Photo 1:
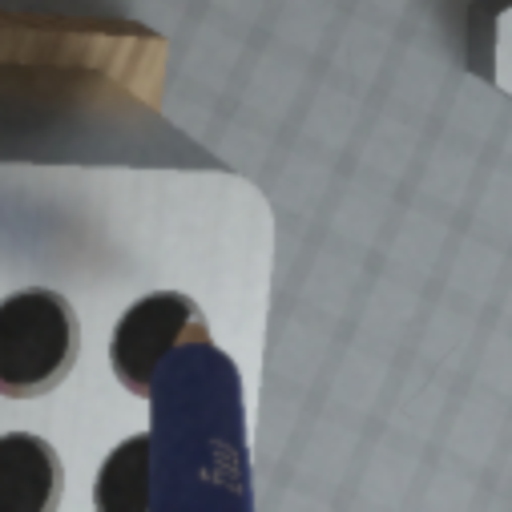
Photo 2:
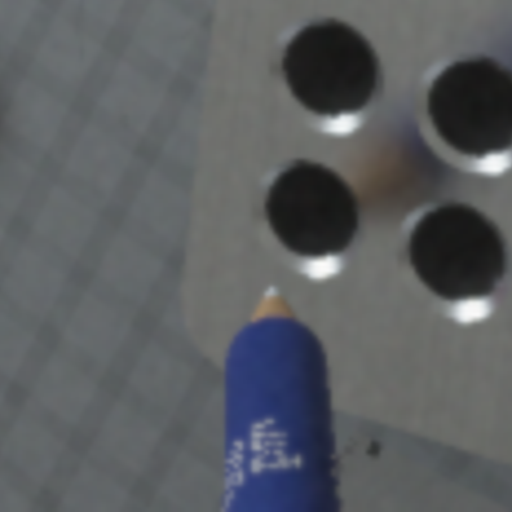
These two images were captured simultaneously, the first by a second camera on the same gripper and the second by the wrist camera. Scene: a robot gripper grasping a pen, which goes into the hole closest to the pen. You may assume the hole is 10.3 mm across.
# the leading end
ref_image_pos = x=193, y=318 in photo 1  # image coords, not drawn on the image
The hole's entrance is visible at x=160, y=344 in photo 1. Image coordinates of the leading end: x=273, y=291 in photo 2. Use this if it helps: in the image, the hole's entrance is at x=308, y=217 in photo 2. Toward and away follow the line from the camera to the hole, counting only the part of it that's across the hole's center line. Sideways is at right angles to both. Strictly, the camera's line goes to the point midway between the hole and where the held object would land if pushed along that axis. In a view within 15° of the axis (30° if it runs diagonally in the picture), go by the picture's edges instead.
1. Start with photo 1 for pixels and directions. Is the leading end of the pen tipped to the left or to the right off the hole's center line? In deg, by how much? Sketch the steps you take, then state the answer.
Leading end at x=193, y=318
30 mm back along its center line: x=199, y=453
If it were straight, that would be at x=299, y=427
The difference has a component of 94.7 px to the left
At about 9.66 px/mm, that's 94.7 / 9.66 = 9.8 mm
Its tail end leans asin(9.8 / 30) = 19° that way, so its leading end points to the right
So: right, 19°
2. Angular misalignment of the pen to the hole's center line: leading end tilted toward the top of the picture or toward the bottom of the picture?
up
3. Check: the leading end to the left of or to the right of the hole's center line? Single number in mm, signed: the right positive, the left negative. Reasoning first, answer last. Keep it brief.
Leading end at x=193, y=318, hole at x=160, y=344
Gap along the axis ≈ 6.9 mm
Pushed straight in, it lands at x=173, y=298
Its miss has a component of 13.7 px to the right
Scale that way ≈ 8.12 px/mm
Offset = 13.7 / 8.12 = 1.7 mm
So: +1.7
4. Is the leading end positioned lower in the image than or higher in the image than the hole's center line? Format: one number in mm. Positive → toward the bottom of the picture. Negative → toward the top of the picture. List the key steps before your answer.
Leading end at x=193, y=318, hole at x=160, y=344
Gap along the axis ≈ 6.9 mm
Pushed straight in, it lands at x=173, y=298
Its miss has a component of 44.9 px toward the top of the picture
Scale that way ≈ 8.75 px/mm
Offset = 44.9 / 8.75 = 5.1 mm
So: -5.1
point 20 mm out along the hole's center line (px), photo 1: x=221, y=414
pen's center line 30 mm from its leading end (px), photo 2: x=279, y=437
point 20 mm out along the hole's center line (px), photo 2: x=247, y=305
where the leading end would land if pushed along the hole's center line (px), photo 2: x=292, y=261
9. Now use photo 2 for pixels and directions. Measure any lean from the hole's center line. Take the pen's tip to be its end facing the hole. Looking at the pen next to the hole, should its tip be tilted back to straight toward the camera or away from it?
Its tip should be tilted back toward the camera.
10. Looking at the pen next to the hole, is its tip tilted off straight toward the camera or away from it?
Its tip is tilted off away from the camera.
